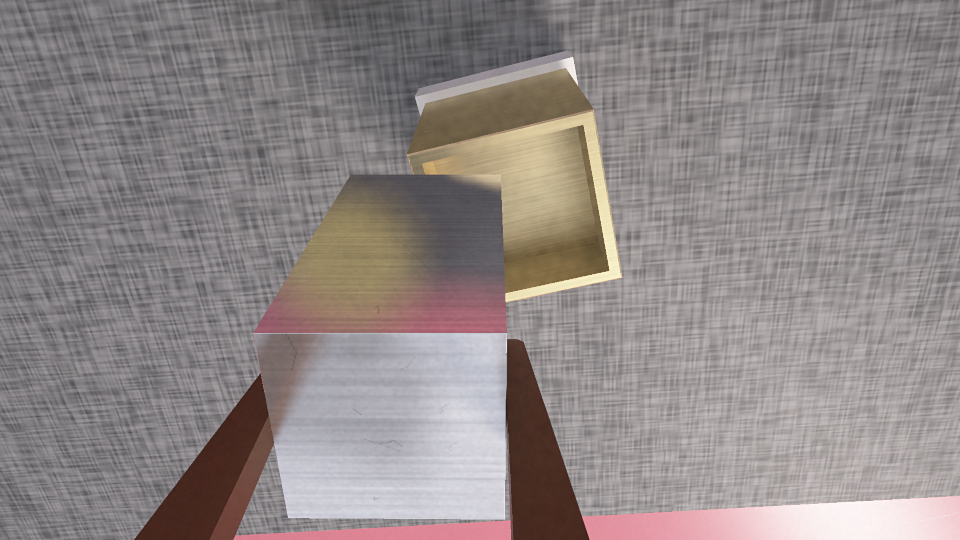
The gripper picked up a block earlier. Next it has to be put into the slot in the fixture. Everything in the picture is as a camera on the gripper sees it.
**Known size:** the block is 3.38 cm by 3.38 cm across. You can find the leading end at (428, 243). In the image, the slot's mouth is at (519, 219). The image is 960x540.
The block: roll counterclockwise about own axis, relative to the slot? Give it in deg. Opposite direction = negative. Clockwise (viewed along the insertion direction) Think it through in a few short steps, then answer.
Across its leading end, its midline runs from (357, 243) to (500, 243)
Matched to the slot, that would run from (360, 258) to (498, 227)
So it's rolled about 13° clockwise
=> -13
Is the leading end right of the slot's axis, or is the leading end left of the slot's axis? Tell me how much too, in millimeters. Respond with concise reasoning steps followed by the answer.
Leading end at (428, 243), slot at (519, 219)
Gap along the axis ≈ 11.3 mm
Pushed straight in, it lands at (432, 224)
Its miss has a component of 87.1 px left
Scale that way ≈ 3.98 px/mm
Offset = 87.1 / 3.98 = 21.9 mm
=> 21.9 mm left
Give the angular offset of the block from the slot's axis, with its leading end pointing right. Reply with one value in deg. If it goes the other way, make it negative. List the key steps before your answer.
Leading end at (428, 243)
50 mm back along its center line: (403, 363)
If it were straight, that would be at (406, 364)
The difference has a component of 3.5 px left
At about 5.95 px/mm, that's 3.5 / 5.95 = 0.6 mm
Its back end leans asin(0.6 / 50) = 1° that way, so its leading end points right
=> +1
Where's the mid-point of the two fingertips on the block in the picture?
(405, 348)
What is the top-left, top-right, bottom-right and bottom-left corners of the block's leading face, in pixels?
(350, 174), (500, 174), (499, 305), (363, 305)
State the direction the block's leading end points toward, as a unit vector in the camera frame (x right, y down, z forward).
[0.02, -0.44, 0.90]
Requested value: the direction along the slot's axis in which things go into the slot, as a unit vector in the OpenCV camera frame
[0.00, -0.44, 0.90]
